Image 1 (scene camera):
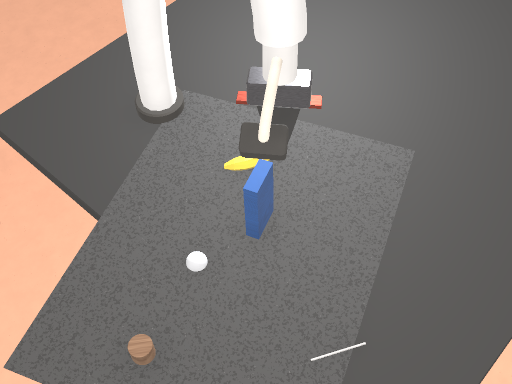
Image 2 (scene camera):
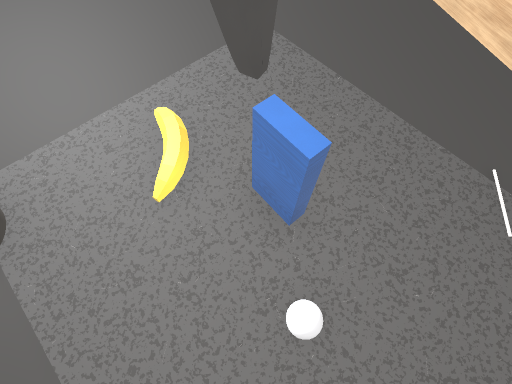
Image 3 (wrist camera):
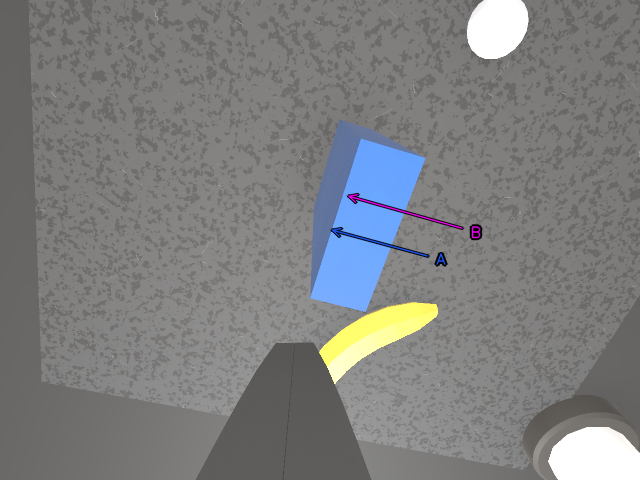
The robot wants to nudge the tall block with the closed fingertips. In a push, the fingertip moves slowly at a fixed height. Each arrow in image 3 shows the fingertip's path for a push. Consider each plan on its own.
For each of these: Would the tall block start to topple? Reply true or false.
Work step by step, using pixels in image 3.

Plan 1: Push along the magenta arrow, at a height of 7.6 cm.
Center of mass: (349, 191)
Path: (462, 228) to (349, 196)
The push is 7.6 cm up, and the edge of the base is 1.1 cm past the center of mass.
Tipping takes table friction over about 0.1, and most tables have more.
Answer: true

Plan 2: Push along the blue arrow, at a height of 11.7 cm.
Center of mass: (349, 191)
Path: (427, 256) to (332, 230)
The push is 11.7 cm up, and the edge of the base is 1.1 cm past the center of mass.
Tipping takes table friction over about 0.1, and most tables have more.
Answer: true
